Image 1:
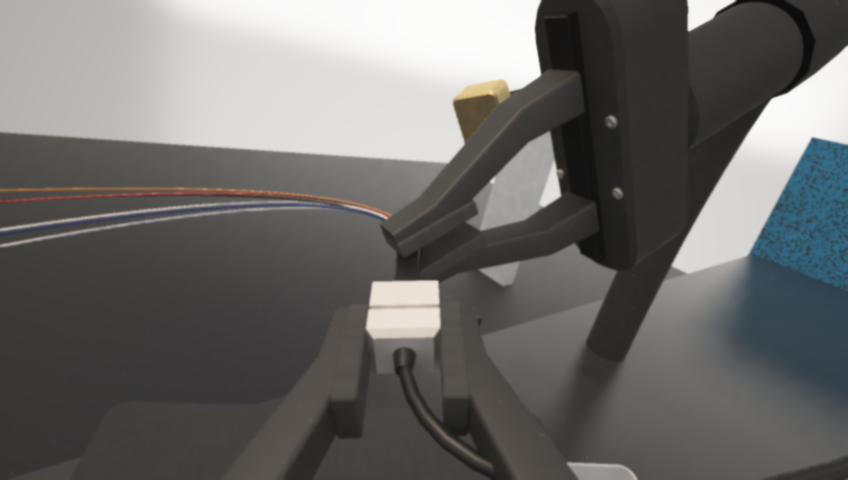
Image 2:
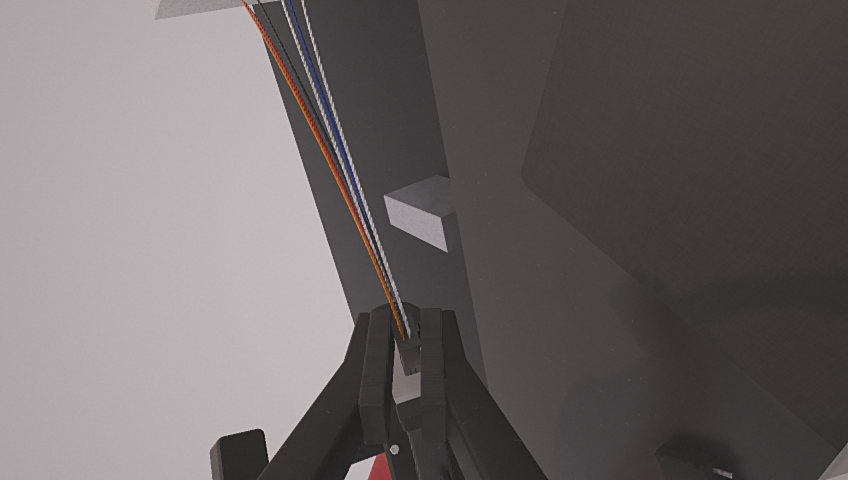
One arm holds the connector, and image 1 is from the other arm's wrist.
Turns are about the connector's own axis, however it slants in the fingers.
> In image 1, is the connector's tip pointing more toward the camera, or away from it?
toward
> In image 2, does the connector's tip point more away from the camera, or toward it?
away
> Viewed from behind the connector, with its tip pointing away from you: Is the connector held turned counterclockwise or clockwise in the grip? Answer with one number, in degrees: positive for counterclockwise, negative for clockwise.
16
